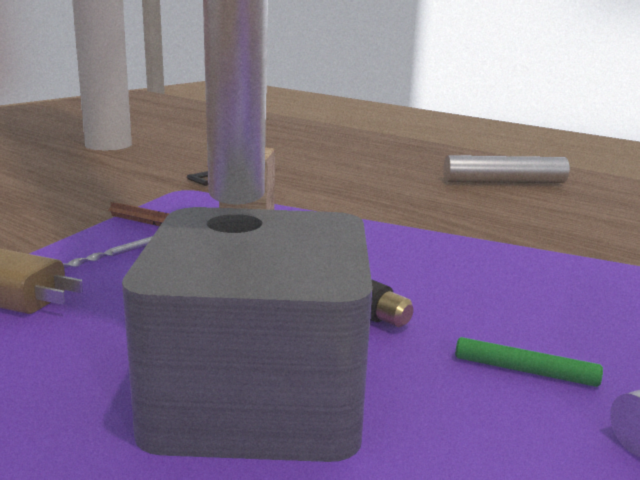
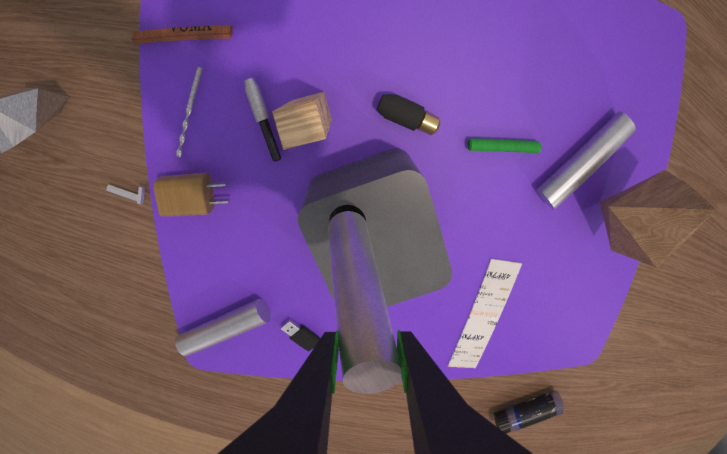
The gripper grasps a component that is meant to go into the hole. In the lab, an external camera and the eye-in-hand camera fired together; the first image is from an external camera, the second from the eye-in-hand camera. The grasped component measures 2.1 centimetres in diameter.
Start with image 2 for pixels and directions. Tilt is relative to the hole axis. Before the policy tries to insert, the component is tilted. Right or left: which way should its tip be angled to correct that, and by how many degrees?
Right, 5 degrees
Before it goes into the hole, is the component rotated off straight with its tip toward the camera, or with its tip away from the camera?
It's rotated with its tip toward the camera.
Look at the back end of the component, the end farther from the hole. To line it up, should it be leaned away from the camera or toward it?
Toward it
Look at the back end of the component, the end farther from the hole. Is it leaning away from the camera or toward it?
Away
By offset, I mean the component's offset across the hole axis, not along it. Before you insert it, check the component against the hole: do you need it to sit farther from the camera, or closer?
Farther
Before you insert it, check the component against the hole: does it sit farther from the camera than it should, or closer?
Closer
